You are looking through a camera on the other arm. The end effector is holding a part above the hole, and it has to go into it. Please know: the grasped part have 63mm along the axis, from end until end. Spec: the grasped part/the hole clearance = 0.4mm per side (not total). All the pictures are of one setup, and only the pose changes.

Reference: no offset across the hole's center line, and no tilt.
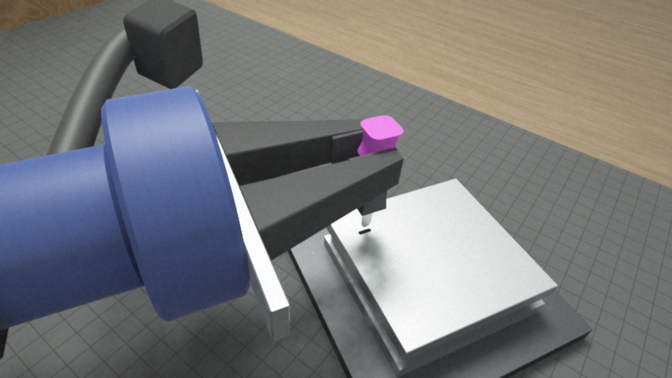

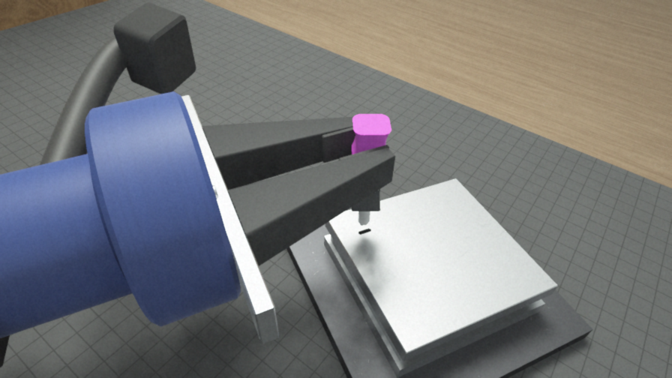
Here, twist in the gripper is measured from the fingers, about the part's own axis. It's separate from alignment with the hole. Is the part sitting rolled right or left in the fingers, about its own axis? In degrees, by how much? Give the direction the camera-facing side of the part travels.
left, 23.6°
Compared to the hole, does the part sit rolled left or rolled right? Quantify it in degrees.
left, 23.6°
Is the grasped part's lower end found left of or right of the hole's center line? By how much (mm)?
left, 1.2 mm
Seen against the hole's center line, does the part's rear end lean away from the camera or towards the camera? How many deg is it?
towards, 0.6°
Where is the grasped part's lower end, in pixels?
[363, 225]
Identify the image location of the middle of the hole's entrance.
[364, 231]
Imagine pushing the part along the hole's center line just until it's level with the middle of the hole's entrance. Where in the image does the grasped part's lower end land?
[362, 232]
